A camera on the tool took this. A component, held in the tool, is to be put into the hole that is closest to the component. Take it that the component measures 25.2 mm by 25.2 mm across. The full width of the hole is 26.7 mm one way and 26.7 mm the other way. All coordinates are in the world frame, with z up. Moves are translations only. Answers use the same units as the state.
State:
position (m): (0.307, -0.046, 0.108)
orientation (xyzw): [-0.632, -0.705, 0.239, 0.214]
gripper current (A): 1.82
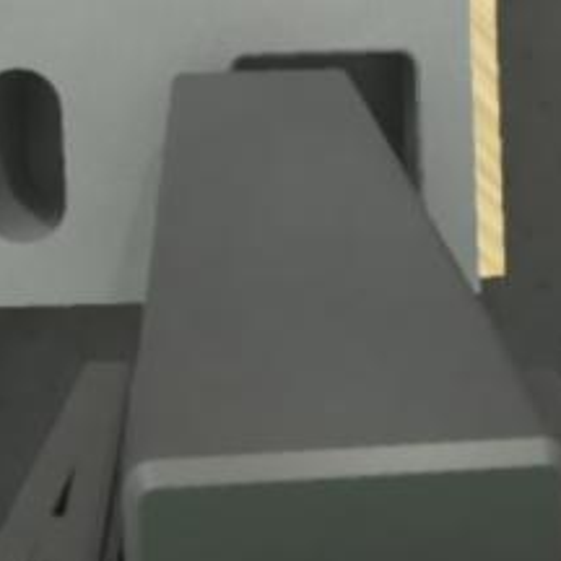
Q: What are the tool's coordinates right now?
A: (0.307, -0.046, 0.108)

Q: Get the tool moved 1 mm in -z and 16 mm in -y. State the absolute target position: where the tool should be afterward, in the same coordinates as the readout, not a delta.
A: (0.307, -0.062, 0.107)

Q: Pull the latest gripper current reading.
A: 1.82 A
